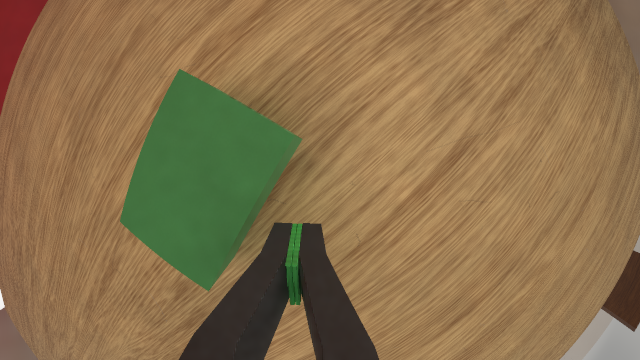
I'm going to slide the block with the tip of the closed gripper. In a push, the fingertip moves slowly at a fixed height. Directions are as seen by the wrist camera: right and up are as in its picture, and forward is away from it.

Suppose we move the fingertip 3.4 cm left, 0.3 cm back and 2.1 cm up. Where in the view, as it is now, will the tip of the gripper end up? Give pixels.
(225, 199)

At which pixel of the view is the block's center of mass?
(206, 179)

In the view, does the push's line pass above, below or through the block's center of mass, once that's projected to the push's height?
Through it

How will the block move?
It slides along with almost no turn.

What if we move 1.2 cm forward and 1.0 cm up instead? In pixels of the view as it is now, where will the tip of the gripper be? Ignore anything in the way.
(300, 218)
